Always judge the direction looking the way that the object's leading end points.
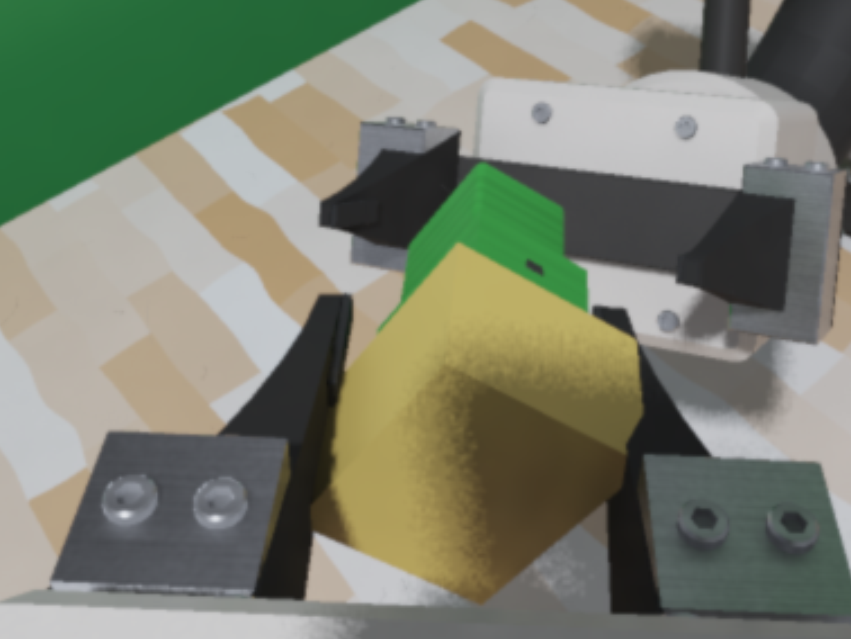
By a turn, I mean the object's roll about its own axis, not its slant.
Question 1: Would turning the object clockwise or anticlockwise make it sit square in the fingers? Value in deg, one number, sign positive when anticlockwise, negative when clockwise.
32
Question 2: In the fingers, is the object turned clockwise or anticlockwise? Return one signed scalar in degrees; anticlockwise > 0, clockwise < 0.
-32
